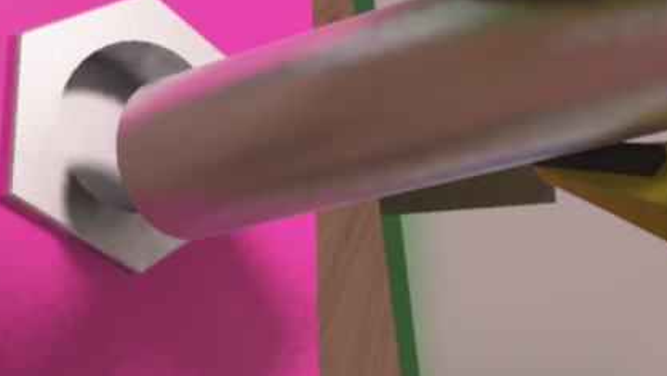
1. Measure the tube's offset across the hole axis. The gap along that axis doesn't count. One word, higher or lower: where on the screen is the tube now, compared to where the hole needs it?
lower
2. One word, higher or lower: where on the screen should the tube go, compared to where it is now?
higher
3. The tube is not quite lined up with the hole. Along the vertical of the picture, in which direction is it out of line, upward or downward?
Downward
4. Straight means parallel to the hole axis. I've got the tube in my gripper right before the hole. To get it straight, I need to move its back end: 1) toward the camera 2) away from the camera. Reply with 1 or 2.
1
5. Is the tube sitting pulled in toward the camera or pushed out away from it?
Pulled in toward the camera, 2.6 mm.
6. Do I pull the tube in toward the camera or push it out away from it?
Push it out away from the camera, 2.6 mm.
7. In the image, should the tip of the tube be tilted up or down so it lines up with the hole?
up
